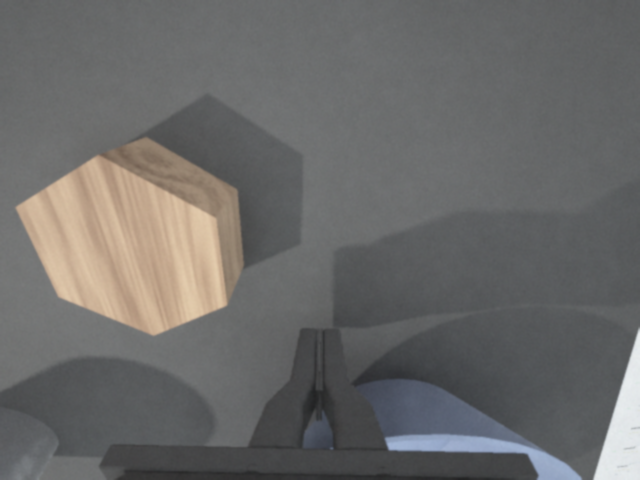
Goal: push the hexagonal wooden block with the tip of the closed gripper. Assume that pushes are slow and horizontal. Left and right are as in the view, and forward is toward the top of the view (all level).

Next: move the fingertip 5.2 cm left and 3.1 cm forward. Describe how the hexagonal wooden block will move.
It slides, and turns clockwise by about 15° (seen from above).

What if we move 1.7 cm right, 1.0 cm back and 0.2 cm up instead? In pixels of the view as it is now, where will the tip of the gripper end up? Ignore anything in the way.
(358, 365)

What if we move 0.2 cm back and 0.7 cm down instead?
(320, 335)
